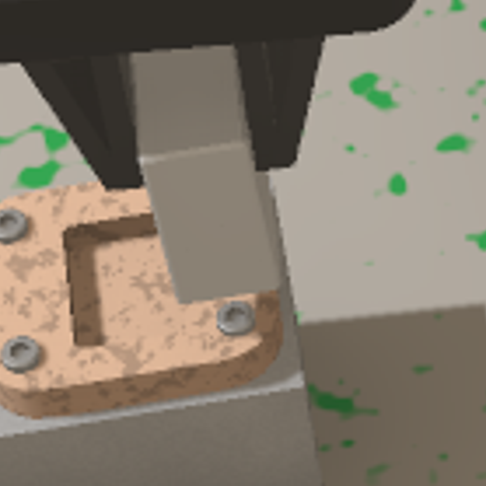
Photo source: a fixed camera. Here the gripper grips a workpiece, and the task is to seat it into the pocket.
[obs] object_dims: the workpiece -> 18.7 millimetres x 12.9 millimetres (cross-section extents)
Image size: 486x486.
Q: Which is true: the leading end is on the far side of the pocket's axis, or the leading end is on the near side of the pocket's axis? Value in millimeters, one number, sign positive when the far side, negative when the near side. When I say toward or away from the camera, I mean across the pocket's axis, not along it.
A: -6.1

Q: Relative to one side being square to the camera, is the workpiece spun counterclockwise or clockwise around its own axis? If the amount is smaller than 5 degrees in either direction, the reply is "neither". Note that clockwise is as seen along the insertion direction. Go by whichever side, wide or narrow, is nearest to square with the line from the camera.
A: Clockwise

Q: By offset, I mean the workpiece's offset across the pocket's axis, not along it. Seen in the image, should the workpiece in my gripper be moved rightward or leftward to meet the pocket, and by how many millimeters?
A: Leftward, 13.2 mm

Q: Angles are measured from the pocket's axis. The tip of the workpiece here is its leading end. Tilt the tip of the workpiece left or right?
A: Left
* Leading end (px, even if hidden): [223, 240]
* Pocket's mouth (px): [123, 278]
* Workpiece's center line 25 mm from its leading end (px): [191, 110]
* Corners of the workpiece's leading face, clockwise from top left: [171, 192], [264, 177], [277, 288], [181, 304]
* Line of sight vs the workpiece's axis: 39 degrees
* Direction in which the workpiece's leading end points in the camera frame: [0.14, 0.65, 0.75]
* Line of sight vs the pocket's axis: 39 degrees
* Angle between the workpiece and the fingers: 2 degrees
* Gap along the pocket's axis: 10.9 mm
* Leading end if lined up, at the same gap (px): [110, 225]
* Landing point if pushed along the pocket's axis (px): [234, 293]
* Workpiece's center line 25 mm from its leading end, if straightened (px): [197, 109]
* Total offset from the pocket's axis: 14.6 mm
